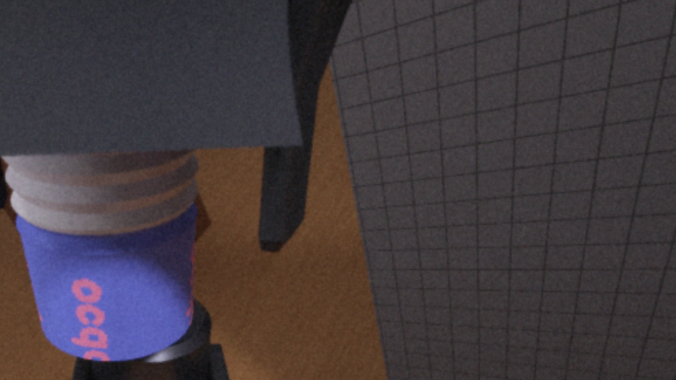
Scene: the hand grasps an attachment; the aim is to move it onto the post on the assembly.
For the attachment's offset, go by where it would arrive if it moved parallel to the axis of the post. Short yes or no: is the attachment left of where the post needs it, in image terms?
Yes
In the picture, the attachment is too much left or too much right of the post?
Too much left
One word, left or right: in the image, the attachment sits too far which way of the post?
left
